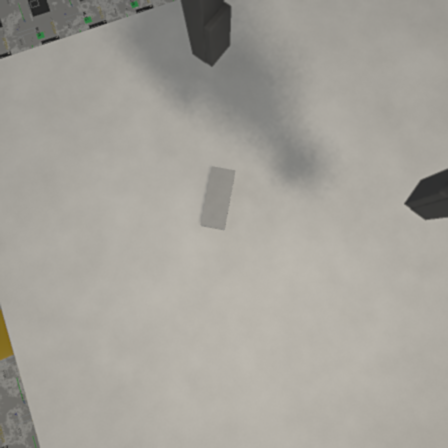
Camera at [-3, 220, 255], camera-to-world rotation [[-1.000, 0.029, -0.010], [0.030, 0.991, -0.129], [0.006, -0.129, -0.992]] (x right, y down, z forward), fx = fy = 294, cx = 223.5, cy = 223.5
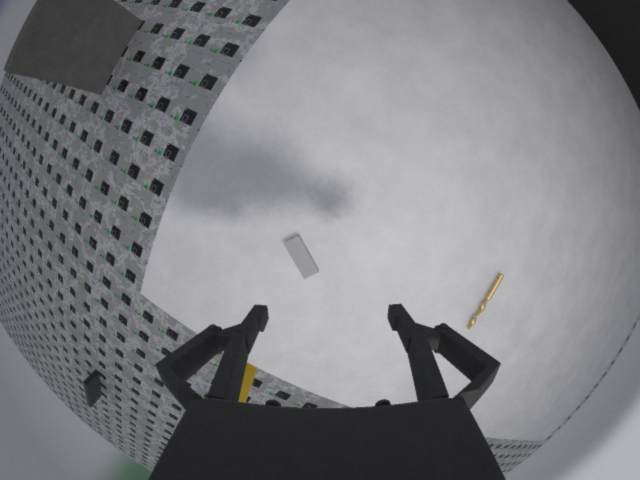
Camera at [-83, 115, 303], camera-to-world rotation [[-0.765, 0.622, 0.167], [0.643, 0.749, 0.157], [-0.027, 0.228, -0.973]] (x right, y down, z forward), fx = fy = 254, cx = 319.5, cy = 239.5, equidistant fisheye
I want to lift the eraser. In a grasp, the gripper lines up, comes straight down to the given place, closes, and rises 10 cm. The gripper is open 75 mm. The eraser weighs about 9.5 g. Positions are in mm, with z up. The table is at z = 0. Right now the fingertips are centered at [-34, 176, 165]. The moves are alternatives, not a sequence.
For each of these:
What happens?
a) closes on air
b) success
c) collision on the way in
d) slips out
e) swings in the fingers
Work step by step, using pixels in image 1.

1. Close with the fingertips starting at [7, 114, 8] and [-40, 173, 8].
Open fingertips: [207, 141] and [263, 205]
Their height above the table: 8 mm
Way in: clear.
The fingers overlap it by 4 mm from their tips.
They meet a corner or a slope.
That's too steep for friction to hold.
Answer: d

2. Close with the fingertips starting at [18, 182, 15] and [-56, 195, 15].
Open fingertips: [195, 217] and [285, 229]
Their height above the table: 15 mm
Way in: clear.
Between the pads: nothing. They close 4 mm short of it.
Answer: a

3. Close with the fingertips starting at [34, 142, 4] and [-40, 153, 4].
Open fingertips: [178, 174] and [262, 183]
Their height above the table: 4 mm
Way in: clear.
The fingers overlap it by 8 mm from their tips.
Width at the pads: 20 mm
Once gripped, the pads press on it head-on.
Weight: about 9.5 g
Center of mass: [218, 198], 18 mm horizontally from the middle of where it's gripped
The pads can hold that.
Answer: b

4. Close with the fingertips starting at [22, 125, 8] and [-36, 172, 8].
Open fingertips: [190, 153] and [259, 204]
Their height above the table: 8 mm
Way in: clear.
The fingers overlap it by 3 mm from their tips.
Width at the pads: 25 mm
Once gripped, the pads press on it about 10° from head-on.
Weight: about 9.5 g
Center of mass: [218, 198], 18 mm horizontally from the middle of where it's gripped
The pads can hold that.
Answer: b

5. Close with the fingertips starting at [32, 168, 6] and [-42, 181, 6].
Open fingertips: [180, 203] and [266, 215]
Their height above the table: 6 mm
Way in: clear.
The fingers overlap it by 5 mm from their tips.
Width at the pads: 21 mm
Once gripped, the pads press on it head-on.
Weight: about 9.5 g
Center of mass: [218, 198], 9 mm horizontally from the middle of where it's gripped
The pads can hold that.
Answer: b
